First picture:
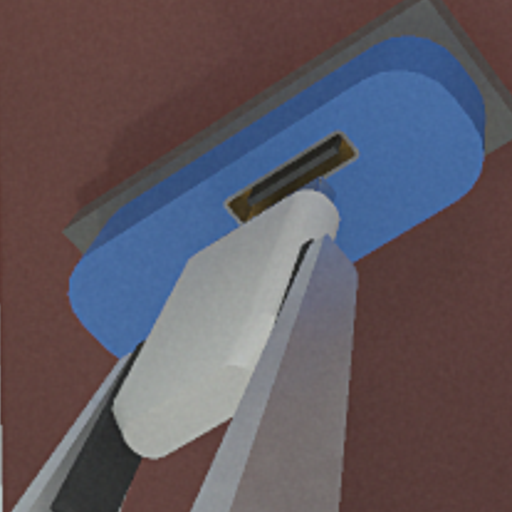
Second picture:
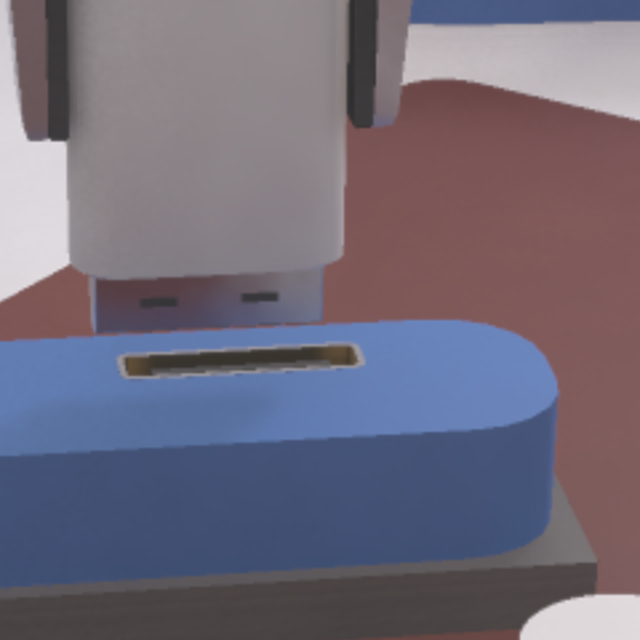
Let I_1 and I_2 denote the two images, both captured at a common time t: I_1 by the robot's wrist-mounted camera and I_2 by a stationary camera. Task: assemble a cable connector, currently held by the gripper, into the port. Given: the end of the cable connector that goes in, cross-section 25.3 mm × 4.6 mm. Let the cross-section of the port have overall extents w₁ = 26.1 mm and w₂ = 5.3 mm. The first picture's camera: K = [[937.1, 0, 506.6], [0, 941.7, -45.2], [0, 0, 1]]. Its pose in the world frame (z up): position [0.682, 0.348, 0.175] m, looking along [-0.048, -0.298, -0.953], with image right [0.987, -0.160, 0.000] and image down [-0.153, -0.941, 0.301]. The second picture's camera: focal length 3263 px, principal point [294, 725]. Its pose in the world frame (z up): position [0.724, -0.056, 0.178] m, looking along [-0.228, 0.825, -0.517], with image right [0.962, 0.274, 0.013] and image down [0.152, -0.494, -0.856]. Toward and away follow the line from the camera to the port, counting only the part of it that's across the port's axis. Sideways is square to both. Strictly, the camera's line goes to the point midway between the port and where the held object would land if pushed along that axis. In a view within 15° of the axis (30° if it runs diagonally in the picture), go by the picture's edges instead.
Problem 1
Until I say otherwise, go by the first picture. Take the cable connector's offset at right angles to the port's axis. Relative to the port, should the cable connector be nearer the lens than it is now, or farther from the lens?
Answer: Nearer

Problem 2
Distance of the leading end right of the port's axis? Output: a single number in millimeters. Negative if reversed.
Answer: 0
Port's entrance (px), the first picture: [291, 179]
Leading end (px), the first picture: [272, 219]
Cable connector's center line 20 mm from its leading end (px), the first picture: [242, 291]
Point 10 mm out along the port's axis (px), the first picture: [278, 210]
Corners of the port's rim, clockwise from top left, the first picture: [226, 203], [339, 132], [357, 154], [244, 224]
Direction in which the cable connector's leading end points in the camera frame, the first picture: [0.00, -0.30, 0.95]
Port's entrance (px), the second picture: [241, 361]
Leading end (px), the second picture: [206, 320]
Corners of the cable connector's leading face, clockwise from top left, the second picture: [90, 318], [316, 306], [323, 323], [94, 335]
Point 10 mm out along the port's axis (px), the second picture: [241, 278]
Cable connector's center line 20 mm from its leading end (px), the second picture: [206, 149]
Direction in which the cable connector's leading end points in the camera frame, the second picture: [-0.01, 0.86, 0.52]
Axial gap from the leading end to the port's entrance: 6 mm
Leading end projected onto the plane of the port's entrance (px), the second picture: [206, 371]
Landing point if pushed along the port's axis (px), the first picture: [280, 199]
